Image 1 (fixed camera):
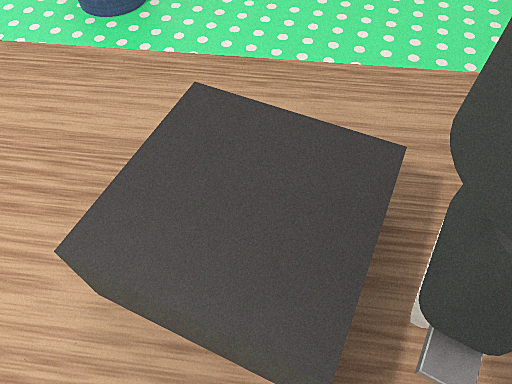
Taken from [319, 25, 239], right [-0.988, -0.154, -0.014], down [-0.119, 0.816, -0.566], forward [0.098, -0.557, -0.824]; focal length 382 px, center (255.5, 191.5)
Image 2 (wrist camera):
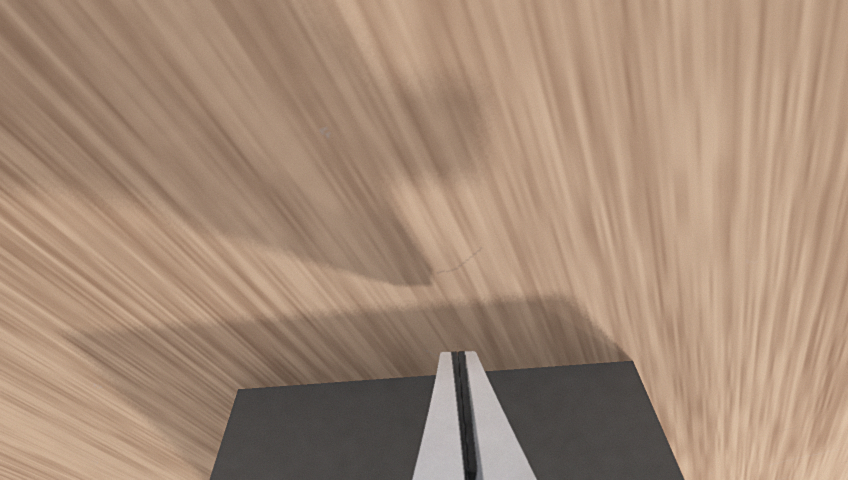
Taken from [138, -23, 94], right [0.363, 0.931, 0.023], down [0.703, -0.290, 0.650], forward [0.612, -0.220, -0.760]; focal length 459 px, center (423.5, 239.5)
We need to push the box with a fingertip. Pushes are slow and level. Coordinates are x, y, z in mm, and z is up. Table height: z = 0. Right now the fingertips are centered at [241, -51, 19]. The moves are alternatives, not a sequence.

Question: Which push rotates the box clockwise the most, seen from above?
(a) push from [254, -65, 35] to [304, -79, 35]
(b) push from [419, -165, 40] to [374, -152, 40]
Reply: (b)

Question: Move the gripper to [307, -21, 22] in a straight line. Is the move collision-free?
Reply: No
